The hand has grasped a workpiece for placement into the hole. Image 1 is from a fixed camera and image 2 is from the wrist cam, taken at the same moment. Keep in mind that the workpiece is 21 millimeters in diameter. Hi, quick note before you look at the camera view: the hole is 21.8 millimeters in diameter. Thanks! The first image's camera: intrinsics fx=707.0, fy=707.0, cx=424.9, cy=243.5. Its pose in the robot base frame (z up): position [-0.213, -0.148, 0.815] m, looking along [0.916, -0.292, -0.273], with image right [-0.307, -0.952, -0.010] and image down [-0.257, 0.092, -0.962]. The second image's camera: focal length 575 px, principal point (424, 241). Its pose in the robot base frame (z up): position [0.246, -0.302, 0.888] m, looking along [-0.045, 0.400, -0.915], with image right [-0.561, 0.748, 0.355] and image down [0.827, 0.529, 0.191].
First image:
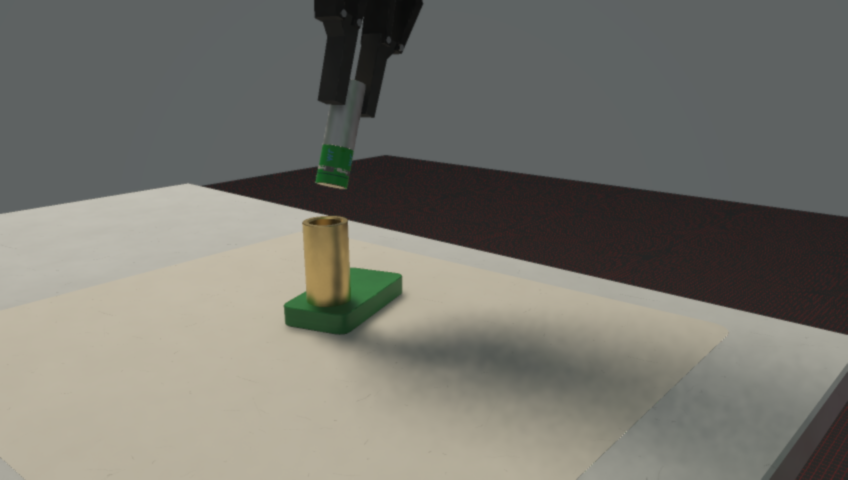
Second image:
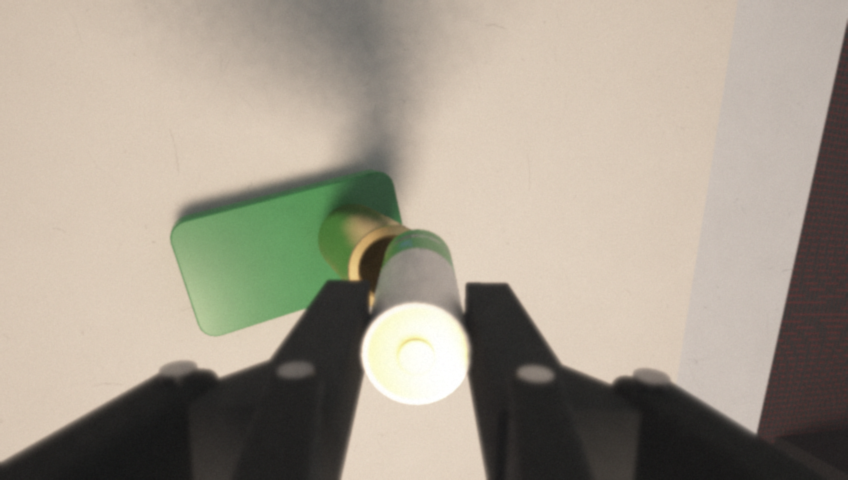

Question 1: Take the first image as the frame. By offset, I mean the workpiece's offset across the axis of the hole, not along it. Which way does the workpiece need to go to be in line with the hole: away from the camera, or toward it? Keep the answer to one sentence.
It needs to go away from the camera.
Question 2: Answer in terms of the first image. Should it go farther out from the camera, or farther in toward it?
Farther out from the camera, 6.2 mm.
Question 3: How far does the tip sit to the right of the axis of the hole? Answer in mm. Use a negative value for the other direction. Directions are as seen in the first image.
5.2
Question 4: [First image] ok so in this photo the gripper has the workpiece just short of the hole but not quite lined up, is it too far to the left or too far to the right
too far to the right
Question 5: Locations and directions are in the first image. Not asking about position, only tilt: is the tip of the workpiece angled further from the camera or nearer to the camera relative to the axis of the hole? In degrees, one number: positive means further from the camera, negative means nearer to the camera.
-16
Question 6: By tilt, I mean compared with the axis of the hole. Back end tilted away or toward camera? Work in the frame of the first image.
away
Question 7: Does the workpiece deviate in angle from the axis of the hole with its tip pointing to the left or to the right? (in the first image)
Left
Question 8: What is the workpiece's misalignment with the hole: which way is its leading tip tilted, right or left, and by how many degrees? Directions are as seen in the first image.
Left, 13 degrees
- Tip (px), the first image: (331, 185)
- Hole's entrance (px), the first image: (325, 221)
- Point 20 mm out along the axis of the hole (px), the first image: (323, 192)
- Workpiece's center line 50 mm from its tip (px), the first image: (345, 111)
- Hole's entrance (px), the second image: (391, 268)
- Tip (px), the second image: (418, 262)
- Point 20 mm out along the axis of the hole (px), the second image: (409, 282)
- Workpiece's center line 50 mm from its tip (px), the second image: (417, 318)
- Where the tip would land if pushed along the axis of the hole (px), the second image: (393, 245)
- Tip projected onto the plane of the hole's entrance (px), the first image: (332, 222)
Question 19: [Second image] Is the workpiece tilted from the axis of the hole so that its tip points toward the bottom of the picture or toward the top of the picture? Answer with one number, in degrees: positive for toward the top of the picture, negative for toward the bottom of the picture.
1
